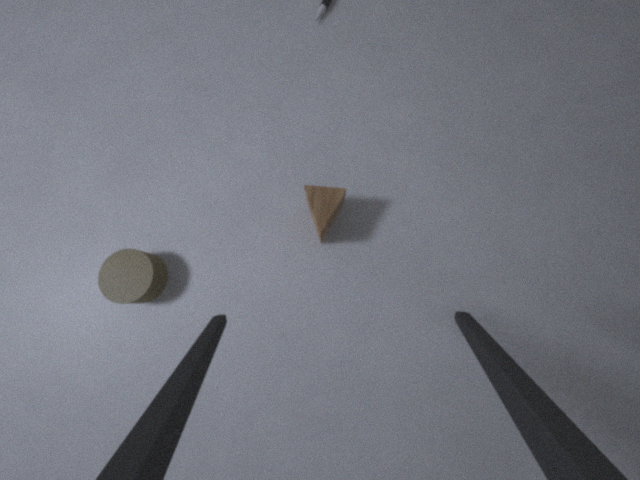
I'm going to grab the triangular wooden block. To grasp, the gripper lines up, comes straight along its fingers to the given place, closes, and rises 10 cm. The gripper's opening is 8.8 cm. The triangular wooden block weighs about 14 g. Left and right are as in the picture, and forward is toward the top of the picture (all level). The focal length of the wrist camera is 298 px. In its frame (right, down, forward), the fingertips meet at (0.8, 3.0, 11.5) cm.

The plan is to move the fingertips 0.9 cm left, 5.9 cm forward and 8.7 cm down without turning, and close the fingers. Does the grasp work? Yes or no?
No

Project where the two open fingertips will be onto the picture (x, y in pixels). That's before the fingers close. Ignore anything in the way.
(258, 226) and (382, 224)

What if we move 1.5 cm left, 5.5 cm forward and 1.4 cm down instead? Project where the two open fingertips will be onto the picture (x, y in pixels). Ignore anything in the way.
(212, 196) and (399, 192)

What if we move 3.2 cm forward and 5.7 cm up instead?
(152, 184) and (553, 176)

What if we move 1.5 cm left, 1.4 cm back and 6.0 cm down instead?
(232, 337) and (385, 335)

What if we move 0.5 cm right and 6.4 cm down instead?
(269, 312) and (417, 310)

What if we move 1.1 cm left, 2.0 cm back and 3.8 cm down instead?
(225, 356) and (402, 354)

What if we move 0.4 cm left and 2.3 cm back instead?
(210, 381) and (448, 378)

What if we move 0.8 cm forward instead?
(227, 298) and (453, 294)

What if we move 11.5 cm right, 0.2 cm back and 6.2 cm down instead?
(456, 316) and (609, 314)
